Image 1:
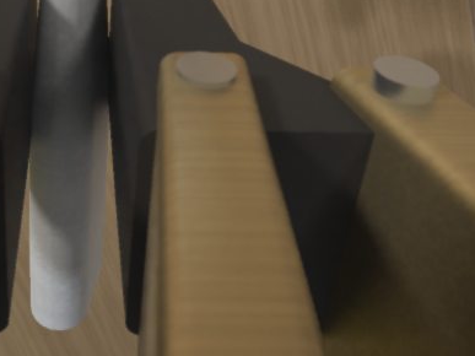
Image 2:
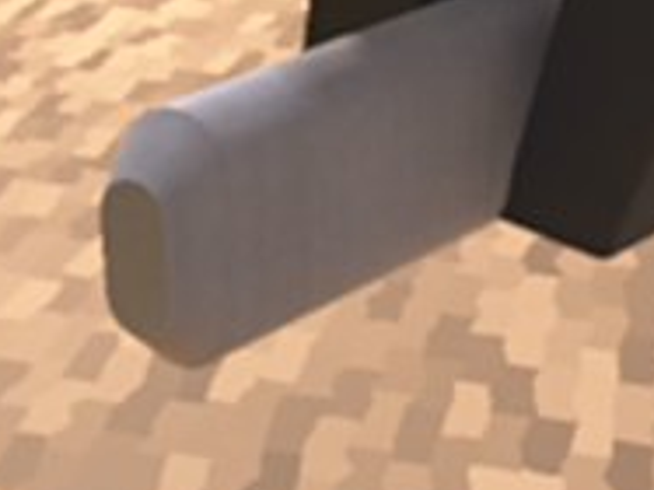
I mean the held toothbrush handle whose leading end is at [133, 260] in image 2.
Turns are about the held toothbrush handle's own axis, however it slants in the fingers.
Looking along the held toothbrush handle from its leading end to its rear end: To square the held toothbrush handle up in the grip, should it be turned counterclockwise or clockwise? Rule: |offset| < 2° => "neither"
Clockwise
